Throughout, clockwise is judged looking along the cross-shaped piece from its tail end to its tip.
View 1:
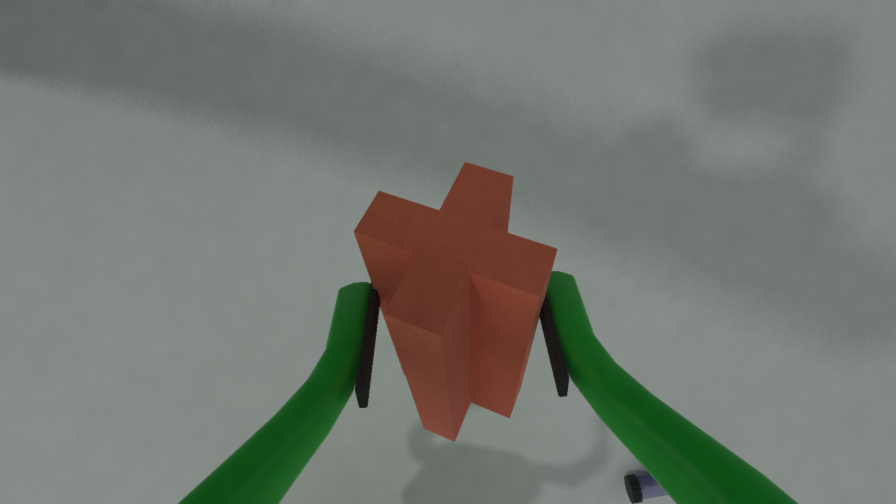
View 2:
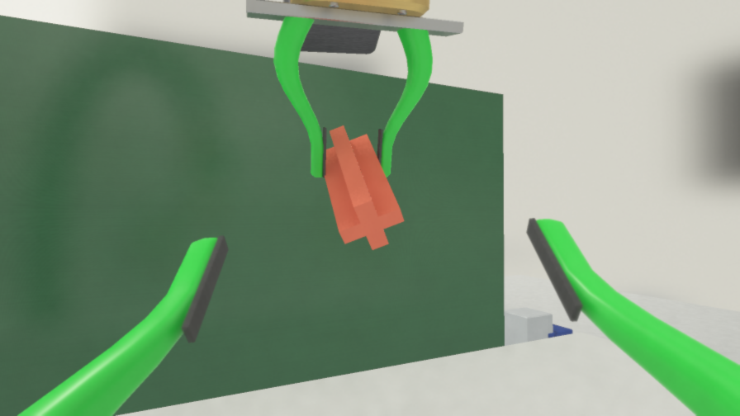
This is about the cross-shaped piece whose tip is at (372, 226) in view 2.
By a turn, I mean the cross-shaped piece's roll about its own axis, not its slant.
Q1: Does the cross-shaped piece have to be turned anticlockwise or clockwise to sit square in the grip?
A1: anticlockwise
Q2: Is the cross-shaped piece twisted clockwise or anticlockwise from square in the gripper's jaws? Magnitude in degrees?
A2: clockwise, 25.6°
